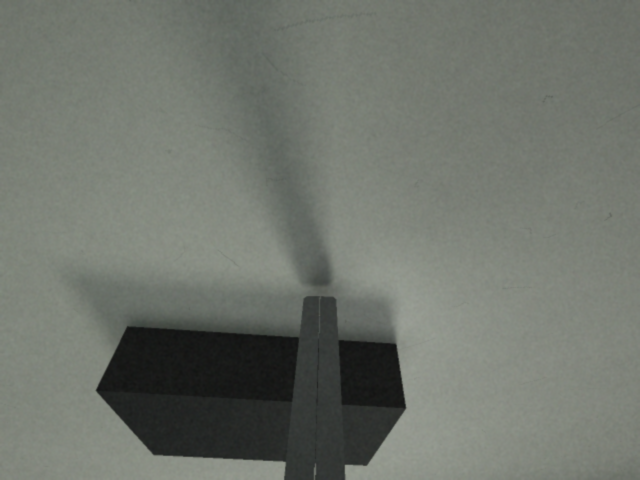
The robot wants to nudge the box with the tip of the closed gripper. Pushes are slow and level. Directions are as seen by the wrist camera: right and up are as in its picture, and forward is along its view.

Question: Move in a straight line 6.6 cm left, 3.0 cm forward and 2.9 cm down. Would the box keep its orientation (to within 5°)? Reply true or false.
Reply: false

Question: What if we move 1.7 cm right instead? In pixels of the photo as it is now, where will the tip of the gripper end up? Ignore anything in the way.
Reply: (365, 301)

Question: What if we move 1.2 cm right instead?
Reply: (352, 301)
